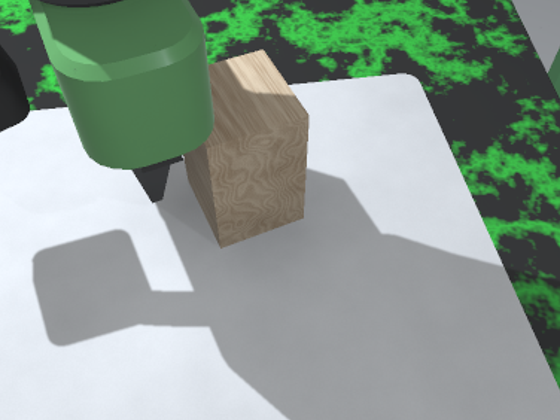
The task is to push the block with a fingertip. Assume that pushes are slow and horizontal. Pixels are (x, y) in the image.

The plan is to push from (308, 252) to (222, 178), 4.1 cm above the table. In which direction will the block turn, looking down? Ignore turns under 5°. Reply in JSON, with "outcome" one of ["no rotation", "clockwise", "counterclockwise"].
{"outcome": "clockwise"}
